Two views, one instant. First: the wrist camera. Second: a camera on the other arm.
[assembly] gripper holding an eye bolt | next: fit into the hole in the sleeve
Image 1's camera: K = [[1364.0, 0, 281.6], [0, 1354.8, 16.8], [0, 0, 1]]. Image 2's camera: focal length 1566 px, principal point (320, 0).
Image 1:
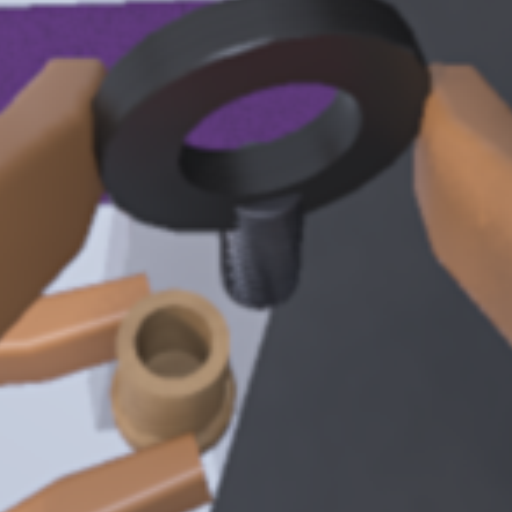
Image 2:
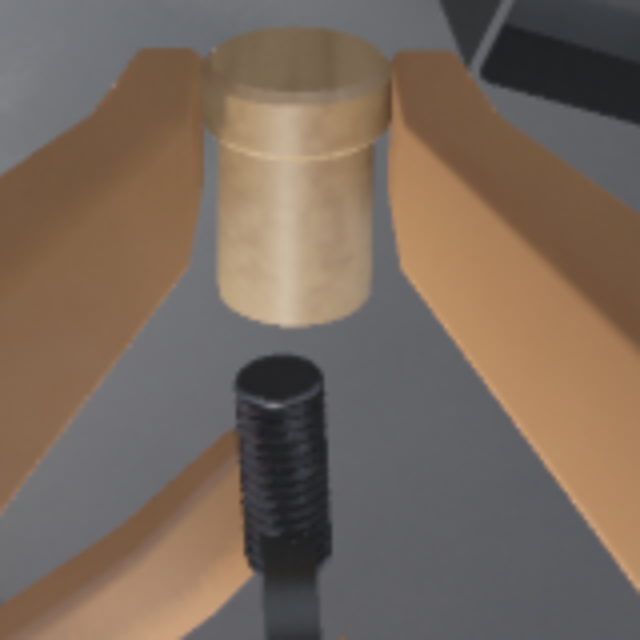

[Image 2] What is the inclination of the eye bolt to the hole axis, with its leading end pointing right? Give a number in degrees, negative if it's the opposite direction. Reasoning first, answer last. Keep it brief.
Leading end at (278, 376)
30 mm back along its center line: (291, 605)
If it were straight, that would be at (277, 600)
The difference has a component of 13.6 px right
At about 8.75 px/mm, that's 13.6 / 8.75 = 1.6 mm
Its tail end leans asin(1.6 / 30) = 3° that way, so its leading end points left
Answer: -3
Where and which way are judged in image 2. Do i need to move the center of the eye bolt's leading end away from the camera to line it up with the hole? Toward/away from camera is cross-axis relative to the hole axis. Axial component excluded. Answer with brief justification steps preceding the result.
Image 2: leading end at (278, 376), hole at (294, 284)
Image 1: leading end at (260, 275), hole at (173, 341)
Let g be the gap along the axis, d the offset away from image 2's camera, and s the offset to the right in image 2
s ≈ -1.6 mm
In image 2 it looks 9.7 mm out along the axis: 0.86 g - 0.51 d = 9.7
In image 1 it looks 10.5 mm across the axis (right is positive): 0.96 d - 0.27 s = 10.5
Solving: g = 17.5 mm, d = 10.5 mm
Answer: No
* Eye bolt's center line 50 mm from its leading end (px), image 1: (264, 28)
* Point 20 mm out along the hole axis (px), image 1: (173, 277)
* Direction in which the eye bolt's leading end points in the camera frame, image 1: [-0.02, 0.61, 0.79]
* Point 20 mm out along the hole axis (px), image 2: (293, 456)
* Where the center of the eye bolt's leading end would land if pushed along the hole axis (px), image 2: (279, 233)
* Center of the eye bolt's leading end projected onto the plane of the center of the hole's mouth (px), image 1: (253, 331)
